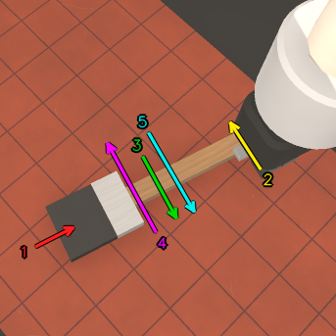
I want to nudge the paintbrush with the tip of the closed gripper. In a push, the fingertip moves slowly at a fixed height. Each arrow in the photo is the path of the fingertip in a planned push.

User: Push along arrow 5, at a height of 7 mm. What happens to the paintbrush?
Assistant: It slides, and turns clockwise by about 35° (seen from above).
